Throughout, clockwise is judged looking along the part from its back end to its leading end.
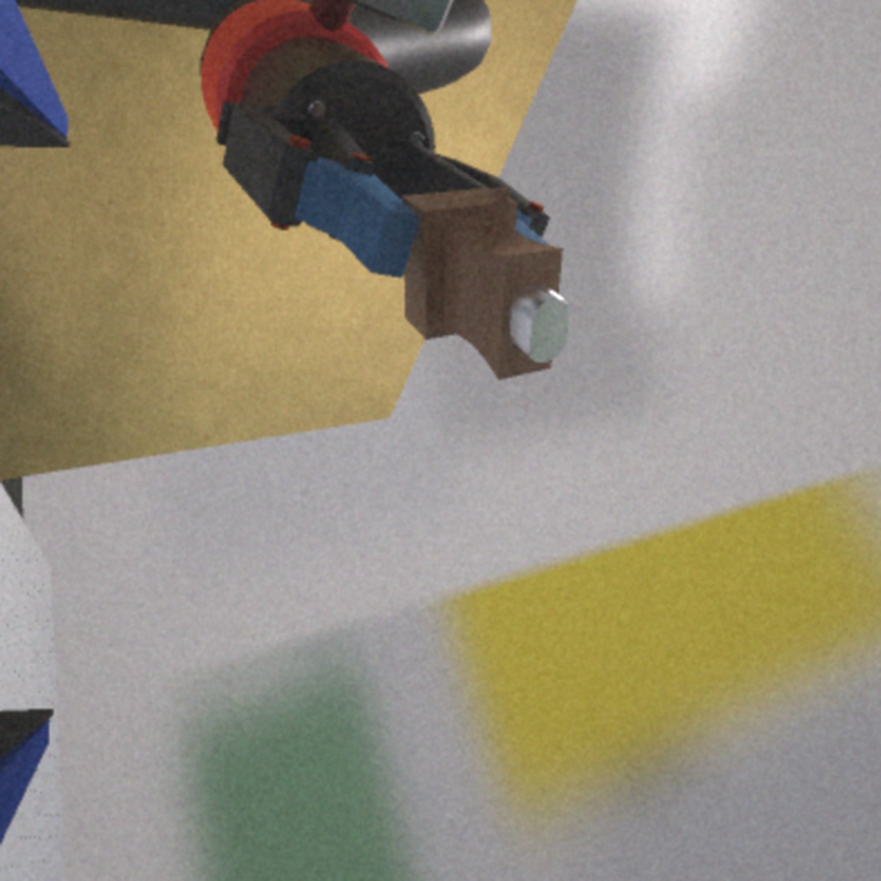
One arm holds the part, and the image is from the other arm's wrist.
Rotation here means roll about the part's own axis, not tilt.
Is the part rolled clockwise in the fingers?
yes
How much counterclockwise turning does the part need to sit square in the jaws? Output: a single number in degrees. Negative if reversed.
+18
